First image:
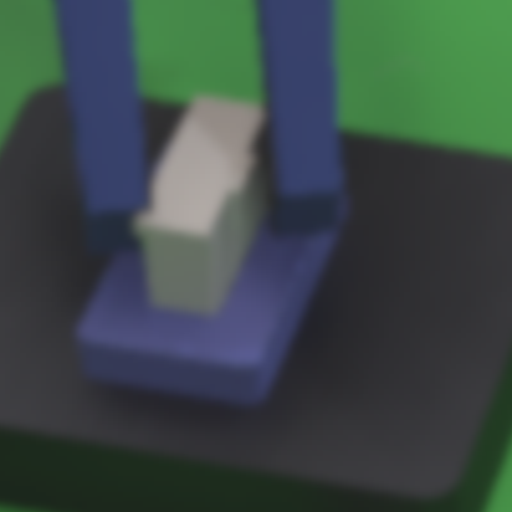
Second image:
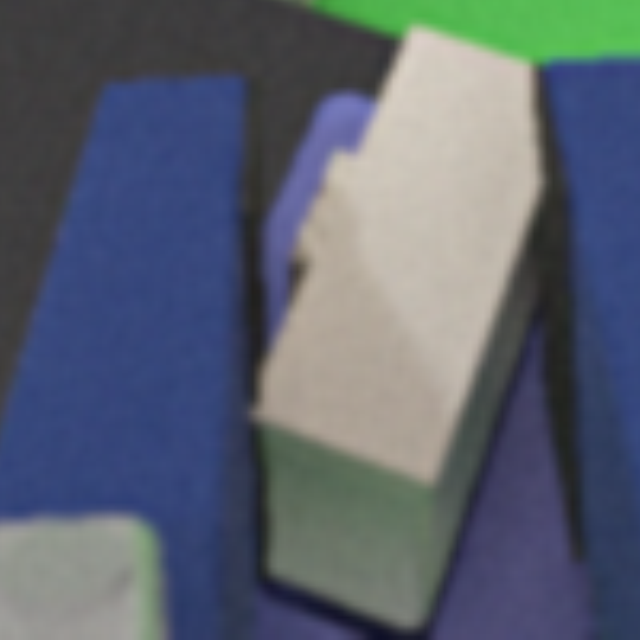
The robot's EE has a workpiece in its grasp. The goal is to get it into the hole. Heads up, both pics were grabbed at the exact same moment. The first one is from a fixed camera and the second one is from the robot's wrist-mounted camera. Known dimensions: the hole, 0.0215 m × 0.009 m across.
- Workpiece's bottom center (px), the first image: [211, 251]
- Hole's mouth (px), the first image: [212, 249]
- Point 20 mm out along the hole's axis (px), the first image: [198, 129]
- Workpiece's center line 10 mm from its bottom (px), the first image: [204, 192]
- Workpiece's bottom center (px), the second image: [411, 407]
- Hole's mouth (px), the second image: [411, 425]
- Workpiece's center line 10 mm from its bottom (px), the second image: [418, 293]
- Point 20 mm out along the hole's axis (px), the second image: [426, 186]
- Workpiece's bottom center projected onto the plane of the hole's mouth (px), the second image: [411, 411]
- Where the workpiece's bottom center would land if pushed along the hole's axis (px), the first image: [212, 253]
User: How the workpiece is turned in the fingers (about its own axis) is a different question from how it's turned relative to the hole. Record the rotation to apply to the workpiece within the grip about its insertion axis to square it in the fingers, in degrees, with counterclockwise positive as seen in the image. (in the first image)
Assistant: +23.2°
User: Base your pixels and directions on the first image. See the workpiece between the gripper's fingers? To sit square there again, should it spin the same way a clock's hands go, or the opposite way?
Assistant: It should spin the opposite way to a clock's hands, by 23.2°.
